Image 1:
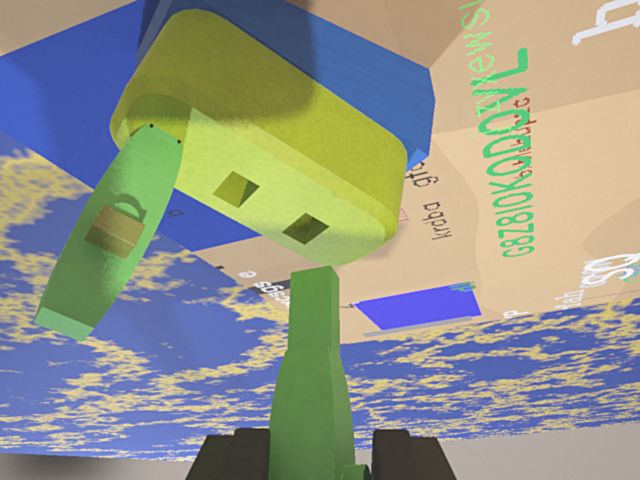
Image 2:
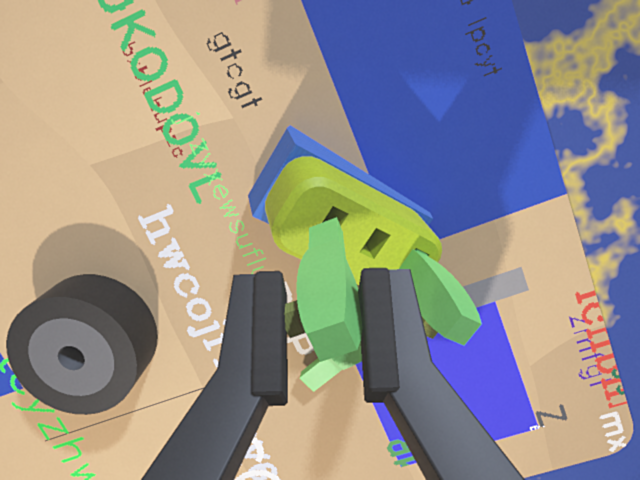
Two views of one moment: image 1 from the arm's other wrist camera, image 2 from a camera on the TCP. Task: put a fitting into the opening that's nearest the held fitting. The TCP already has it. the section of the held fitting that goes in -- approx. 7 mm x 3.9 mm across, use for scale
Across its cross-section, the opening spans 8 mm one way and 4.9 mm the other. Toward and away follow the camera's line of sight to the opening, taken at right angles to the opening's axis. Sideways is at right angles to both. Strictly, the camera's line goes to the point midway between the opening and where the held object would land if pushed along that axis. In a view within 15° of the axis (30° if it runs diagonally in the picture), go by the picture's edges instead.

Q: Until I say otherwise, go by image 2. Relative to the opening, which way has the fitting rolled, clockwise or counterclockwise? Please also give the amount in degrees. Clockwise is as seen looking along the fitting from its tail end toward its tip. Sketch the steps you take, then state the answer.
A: Across its tip, its midline runs from [312, 234] to [339, 224]
Matched to the opening, that would run from [318, 240] to [333, 217]
So it's rolled about 36° clockwise
Answer: 36 degrees clockwise
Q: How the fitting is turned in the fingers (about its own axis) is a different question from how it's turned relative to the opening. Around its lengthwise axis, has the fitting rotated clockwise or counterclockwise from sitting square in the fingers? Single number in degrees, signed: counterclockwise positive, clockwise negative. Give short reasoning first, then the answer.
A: Across its tip, its midline runs from [312, 234] to [339, 224]
Square in the fingers, that would run from [311, 229] to [340, 228]
So it's rolled about 20° counterclockwise
Answer: 20
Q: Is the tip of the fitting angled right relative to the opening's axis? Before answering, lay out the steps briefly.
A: Tip at [325, 229]
30 mm back along its center line: [329, 296]
If it were straight, that would be at [359, 299]
The difference has a component of 25.4 px left
At about 5.37 px/mm, that's 25.4 / 5.37 = 4.7 mm
Its tail end leans asin(4.7 / 30) = 9° that way, so its tip points right
Answer: yes
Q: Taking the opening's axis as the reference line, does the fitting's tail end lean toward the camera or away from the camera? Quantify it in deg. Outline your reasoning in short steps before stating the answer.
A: Tip at [325, 229]
30 mm back along its center line: [329, 296]
If it were straight, that would be at [359, 299]
The difference has a component of 15.0 px toward the camera
At about 4.34 px/mm, that's 15.0 / 4.34 = 3.5 mm
Its tail end leans asin(3.5 / 30) = 7° that way, so its tip points away from the camera
Answer: 7 degrees toward
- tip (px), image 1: [315, 273]
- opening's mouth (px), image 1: [305, 229]
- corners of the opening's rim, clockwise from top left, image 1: [281, 232], [305, 212], [330, 226], [304, 245]
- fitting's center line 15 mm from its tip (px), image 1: [313, 362]
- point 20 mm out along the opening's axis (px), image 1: [276, 336]
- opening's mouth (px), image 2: [332, 222]
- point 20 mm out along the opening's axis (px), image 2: [353, 262]
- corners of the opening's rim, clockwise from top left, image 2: [332, 205], [348, 213], [332, 239], [316, 231]
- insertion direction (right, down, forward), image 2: [-0.20, -0.46, 0.87]
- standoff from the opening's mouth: 7.0 mm
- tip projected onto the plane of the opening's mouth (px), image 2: [319, 216]
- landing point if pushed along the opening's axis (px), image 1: [323, 239]
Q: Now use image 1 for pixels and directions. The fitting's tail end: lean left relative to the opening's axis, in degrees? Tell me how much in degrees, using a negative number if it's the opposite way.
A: -11
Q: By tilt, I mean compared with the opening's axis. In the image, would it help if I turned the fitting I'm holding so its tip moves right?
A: Yes
